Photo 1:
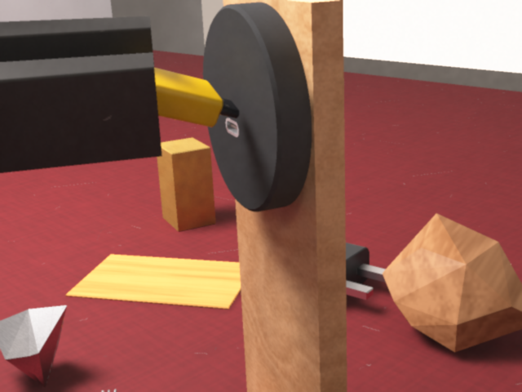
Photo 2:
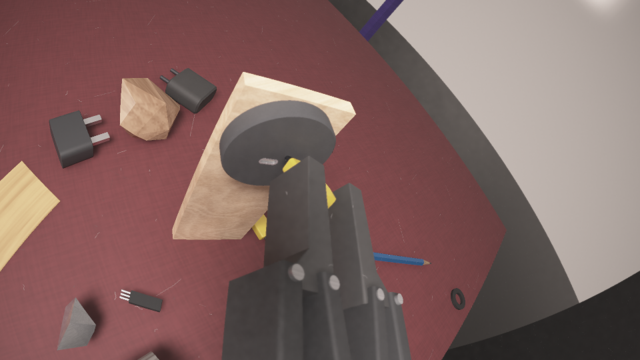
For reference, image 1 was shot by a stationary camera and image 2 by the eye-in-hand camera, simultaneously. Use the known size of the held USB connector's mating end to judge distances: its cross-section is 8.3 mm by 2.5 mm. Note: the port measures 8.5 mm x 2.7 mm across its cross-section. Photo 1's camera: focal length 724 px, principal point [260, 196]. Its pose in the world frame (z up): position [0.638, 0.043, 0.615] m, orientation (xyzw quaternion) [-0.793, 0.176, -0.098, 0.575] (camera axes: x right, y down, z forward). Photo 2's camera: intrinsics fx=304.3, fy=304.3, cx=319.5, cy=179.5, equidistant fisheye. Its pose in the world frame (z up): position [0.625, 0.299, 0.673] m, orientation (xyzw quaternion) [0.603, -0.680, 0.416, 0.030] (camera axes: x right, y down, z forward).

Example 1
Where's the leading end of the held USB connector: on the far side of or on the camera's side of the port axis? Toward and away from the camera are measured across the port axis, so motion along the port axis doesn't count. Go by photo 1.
camera's side
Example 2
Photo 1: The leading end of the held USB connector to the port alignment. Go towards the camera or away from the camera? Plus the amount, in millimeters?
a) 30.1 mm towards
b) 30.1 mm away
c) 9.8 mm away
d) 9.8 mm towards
c
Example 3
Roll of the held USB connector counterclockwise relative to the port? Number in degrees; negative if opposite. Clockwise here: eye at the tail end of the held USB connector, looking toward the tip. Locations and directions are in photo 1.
-15
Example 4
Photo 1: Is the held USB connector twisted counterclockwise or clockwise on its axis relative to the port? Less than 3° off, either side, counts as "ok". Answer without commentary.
clockwise
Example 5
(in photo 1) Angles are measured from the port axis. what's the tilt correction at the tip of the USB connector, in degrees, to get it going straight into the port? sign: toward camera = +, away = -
+8°
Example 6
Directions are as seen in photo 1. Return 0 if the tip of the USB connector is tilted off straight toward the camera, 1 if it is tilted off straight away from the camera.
1
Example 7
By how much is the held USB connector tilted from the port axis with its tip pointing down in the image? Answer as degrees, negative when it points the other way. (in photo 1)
18
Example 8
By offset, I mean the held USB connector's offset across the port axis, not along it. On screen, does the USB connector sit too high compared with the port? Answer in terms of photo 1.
Yes
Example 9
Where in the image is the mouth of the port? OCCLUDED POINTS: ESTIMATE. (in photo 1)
[232, 127]
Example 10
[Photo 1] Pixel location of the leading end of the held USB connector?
[234, 109]
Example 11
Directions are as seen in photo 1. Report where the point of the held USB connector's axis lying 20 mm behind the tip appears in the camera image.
[165, 93]
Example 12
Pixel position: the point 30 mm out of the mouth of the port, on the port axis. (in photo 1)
[127, 142]
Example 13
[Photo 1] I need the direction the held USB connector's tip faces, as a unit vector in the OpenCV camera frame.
[0.86, 0.15, 0.49]
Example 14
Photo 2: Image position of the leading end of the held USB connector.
[291, 159]
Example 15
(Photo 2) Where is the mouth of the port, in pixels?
[268, 161]
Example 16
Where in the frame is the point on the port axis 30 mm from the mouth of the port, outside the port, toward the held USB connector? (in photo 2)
[281, 217]
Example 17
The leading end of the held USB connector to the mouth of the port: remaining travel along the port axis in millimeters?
2.3 mm
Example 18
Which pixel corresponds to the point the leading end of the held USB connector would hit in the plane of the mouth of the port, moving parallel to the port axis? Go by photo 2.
[290, 155]
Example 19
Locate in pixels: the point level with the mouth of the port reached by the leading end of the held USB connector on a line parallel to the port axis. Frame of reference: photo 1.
[241, 108]
